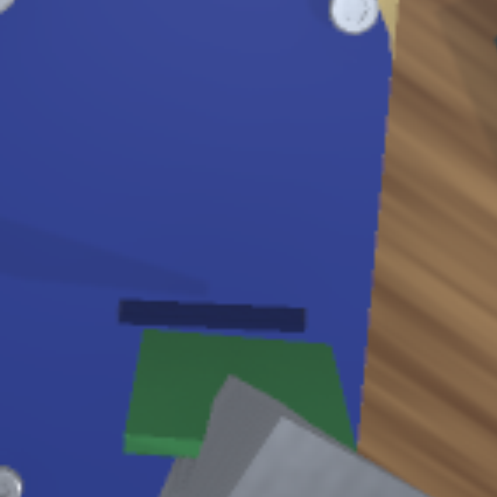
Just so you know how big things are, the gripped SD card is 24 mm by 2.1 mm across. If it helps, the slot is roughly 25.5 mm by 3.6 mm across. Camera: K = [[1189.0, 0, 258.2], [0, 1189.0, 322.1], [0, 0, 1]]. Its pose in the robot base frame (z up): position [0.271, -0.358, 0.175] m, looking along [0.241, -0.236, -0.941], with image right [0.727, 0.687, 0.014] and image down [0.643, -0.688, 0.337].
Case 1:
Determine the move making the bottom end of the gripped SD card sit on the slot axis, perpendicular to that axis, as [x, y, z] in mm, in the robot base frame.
[-2.6, -2.1, 0.0]
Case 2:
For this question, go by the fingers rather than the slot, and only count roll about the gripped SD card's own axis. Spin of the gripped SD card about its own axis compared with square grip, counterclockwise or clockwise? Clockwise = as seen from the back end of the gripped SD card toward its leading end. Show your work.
Across its leading end, its midline runs from (142, 335) to (329, 351)
Square in the fingers, that would run from (155, 297) to (316, 387)
So it's rolled about 26° counterclockwise
Final answer: Counterclockwise
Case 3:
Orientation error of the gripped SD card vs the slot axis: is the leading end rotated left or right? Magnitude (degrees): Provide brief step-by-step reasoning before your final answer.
Leading end at (236, 343)
10 mm back along its center line: (237, 372)
If it were straight, that would be at (236, 373)
The difference has a component of 1.4 px right
At about 8.34 px/mm, that's 1.4 / 8.34 = 0.2 mm
Its back end leans asin(0.2 / 10) = 1° that way, so its leading end points left
Final answer: Left, 1°
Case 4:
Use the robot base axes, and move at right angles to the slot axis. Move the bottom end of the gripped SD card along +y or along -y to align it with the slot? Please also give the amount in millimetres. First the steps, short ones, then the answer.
Move right ≈ -3.4 mm, along [0.76, 0.65, 0.00]
Move to the far side ≈ -0.1 mm, along [0.65, -0.76, 0.00]
y: -3.4 × 0.65 + -0.1 × -0.76 = -2.1 mm
Final answer: -y, 2.1 mm
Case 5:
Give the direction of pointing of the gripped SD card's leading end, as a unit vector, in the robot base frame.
[-0.01, -0.01, -1.00]
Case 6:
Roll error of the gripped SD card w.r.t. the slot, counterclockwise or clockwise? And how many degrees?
Clockwise, 3°
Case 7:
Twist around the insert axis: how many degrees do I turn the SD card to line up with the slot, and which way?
3°, counterclockwise
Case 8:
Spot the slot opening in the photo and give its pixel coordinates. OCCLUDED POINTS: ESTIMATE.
(212, 316)
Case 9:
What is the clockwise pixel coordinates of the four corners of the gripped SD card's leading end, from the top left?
(143, 327), (330, 343), (328, 358), (142, 343)
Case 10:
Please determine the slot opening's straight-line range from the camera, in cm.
16.1 cm
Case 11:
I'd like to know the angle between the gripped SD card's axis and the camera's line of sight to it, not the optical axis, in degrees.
21°
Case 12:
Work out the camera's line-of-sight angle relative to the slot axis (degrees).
19°
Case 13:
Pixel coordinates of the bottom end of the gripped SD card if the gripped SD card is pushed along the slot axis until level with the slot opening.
(237, 317)
